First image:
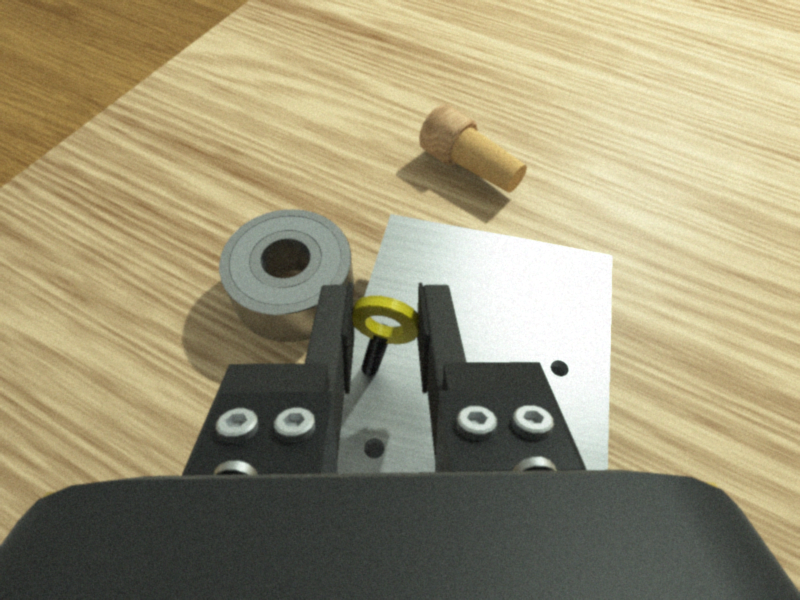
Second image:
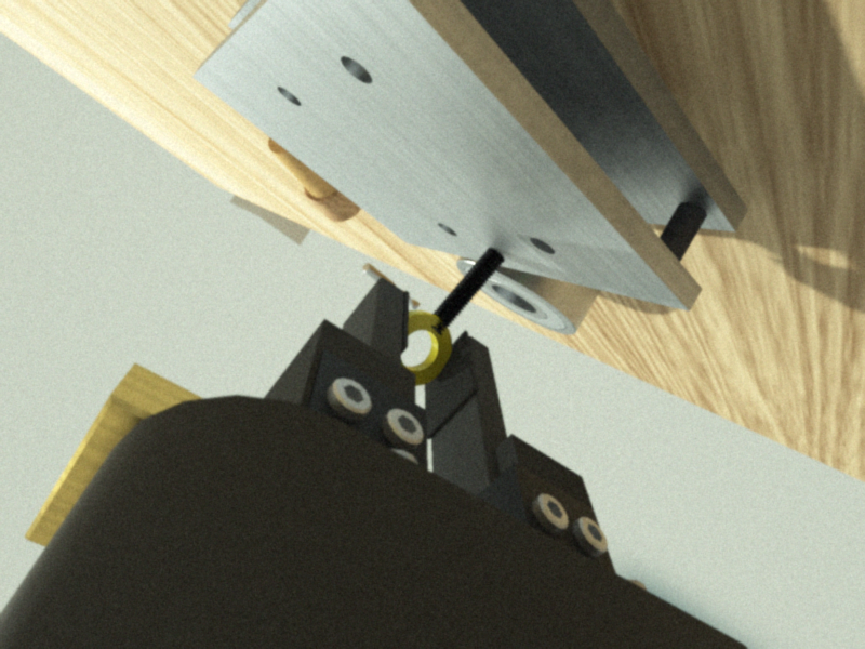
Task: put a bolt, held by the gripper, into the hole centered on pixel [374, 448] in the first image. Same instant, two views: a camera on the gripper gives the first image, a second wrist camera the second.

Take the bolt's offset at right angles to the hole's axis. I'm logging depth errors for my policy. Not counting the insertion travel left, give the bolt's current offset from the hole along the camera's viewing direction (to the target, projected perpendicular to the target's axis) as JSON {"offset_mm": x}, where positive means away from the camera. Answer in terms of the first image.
{"offset_mm": 22.4}
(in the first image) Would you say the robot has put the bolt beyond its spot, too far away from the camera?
Yes
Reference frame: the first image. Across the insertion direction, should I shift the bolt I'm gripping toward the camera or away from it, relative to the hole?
I should shift it toward the camera.
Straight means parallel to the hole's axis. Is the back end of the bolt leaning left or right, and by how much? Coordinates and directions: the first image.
Right, 9°
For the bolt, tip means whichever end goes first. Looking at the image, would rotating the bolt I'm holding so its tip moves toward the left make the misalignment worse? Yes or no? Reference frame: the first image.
Yes
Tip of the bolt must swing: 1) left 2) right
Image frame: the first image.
2
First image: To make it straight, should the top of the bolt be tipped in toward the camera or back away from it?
It should be tipped 2 degrees back away from the camera.
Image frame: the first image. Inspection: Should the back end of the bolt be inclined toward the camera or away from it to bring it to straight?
The back end should be inclined 2° away from the camera.
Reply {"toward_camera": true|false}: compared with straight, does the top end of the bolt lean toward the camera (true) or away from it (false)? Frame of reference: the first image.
{"toward_camera": true}
